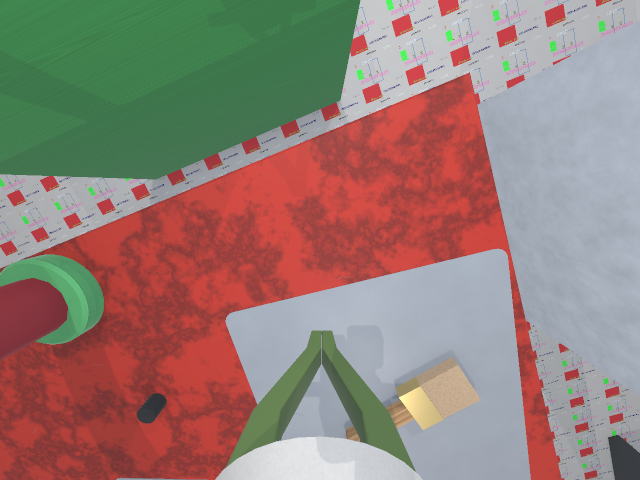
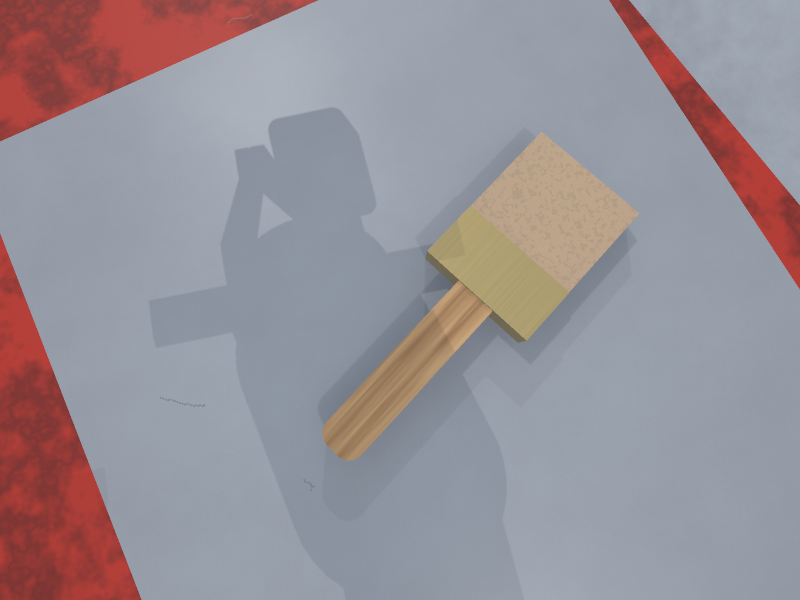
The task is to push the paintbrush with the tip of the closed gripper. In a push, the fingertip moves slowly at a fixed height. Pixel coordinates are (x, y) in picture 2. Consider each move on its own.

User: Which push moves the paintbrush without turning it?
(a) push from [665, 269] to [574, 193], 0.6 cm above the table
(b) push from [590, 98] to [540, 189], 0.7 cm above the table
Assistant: (b)
